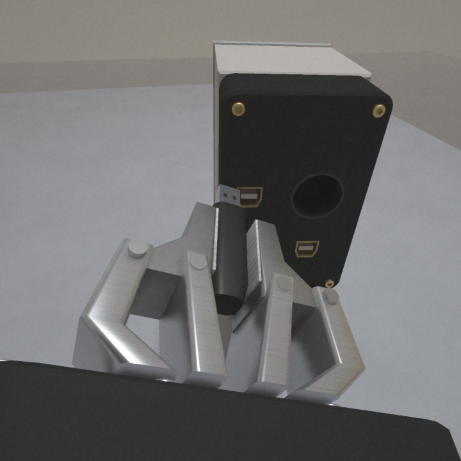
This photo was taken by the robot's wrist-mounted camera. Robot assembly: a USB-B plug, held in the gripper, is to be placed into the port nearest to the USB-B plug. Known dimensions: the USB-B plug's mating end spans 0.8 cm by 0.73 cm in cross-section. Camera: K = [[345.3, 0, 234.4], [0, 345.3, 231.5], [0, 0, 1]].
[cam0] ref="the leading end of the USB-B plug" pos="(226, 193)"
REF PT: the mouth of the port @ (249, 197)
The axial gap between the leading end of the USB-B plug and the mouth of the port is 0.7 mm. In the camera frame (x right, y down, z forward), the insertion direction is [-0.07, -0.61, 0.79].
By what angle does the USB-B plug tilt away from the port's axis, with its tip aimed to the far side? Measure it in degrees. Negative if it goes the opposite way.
-8.2

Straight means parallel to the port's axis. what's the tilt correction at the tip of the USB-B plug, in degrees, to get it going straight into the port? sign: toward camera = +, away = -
-8.2°
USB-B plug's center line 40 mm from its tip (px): (224, 279)
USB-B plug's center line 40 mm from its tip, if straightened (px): (233, 265)
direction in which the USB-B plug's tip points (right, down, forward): [0.00, -0.72, 0.69]
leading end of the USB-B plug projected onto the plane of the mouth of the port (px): (226, 192)

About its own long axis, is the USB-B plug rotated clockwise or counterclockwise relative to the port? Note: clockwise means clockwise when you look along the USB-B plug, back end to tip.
clockwise

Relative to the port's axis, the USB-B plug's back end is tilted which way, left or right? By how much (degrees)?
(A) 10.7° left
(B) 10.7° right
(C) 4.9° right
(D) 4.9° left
D

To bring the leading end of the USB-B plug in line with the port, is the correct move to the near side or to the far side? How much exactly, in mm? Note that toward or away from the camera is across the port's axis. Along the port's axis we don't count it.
far side, 3.6 mm

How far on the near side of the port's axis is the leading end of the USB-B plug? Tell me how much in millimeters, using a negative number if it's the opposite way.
3.6
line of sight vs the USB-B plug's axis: 40.0°

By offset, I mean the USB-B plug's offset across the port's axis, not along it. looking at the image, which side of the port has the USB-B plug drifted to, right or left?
left

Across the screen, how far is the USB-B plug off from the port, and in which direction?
8.4 mm to the left
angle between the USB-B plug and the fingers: 0.0°
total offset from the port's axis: 9.1 mm
